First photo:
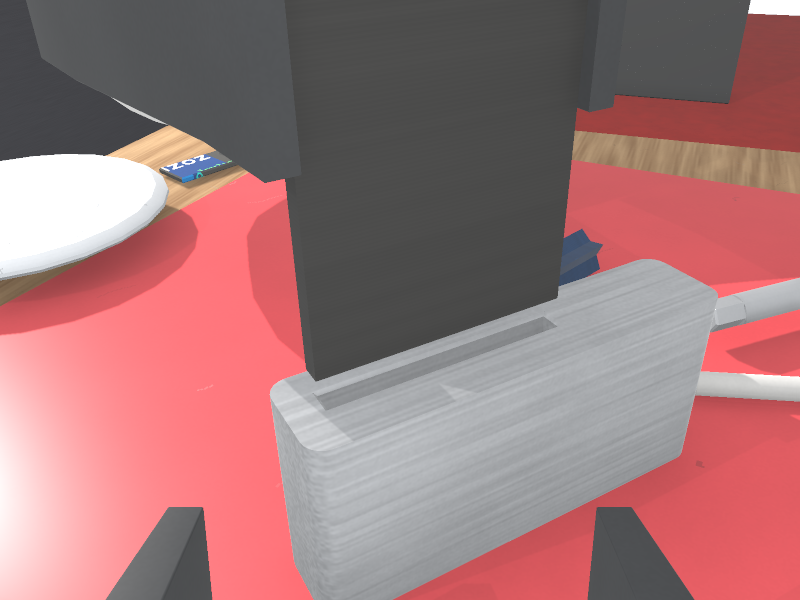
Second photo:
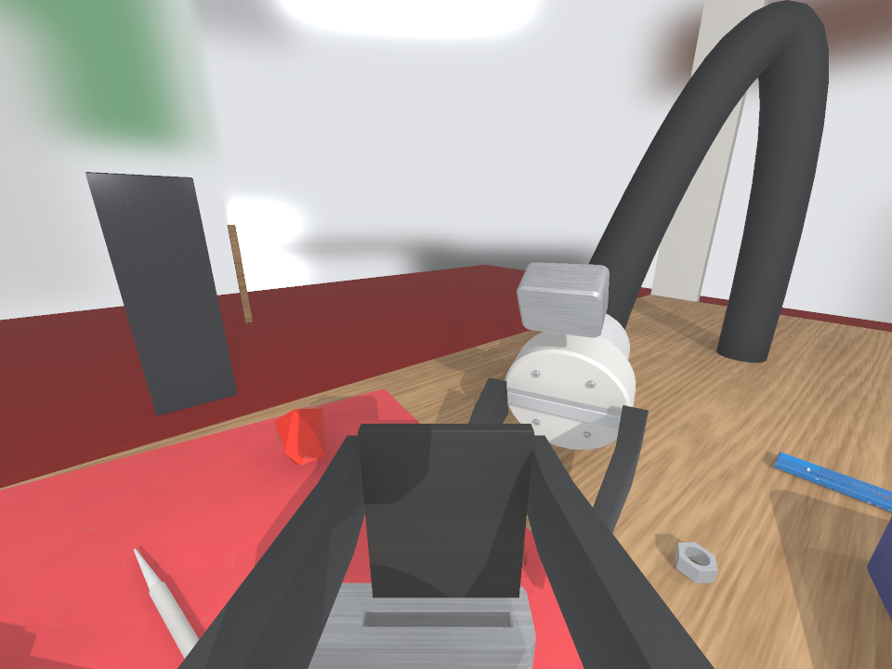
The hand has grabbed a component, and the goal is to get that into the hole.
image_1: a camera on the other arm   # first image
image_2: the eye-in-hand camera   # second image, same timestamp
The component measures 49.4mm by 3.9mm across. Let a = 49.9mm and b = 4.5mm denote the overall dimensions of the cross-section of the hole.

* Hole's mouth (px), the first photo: (445, 356)
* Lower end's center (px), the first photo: (440, 332)
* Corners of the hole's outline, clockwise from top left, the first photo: (317, 393), (543, 313), (558, 323), (327, 407)
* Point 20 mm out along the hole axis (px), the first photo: (446, 261)
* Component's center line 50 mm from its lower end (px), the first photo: (442, 35)
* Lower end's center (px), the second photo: (445, 592)
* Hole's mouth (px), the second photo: (437, 617)
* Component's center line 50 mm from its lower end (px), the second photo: (446, 471)
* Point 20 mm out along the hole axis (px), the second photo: (436, 574)
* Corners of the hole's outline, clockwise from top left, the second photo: (365, 610), (509, 611), (511, 625), (363, 624)
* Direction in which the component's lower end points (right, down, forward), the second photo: [0.00, 0.95, 0.32]
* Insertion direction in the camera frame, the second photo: [0.00, 0.95, 0.32]
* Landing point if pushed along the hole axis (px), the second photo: (445, 609)
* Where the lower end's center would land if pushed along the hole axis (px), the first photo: (439, 369)
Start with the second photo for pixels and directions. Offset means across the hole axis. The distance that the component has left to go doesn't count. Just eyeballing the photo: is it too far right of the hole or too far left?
It's too far right.
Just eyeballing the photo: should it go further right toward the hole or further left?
It should go further left.
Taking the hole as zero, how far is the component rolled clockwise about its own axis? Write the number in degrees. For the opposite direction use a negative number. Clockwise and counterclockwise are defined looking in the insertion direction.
0
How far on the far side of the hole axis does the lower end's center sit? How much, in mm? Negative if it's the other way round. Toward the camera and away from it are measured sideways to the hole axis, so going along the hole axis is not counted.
3
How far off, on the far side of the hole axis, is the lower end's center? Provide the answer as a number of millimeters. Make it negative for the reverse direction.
3
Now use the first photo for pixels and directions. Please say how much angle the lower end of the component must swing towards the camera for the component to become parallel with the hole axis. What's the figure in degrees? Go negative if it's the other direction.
0
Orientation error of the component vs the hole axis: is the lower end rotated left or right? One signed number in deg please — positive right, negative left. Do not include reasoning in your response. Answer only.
0
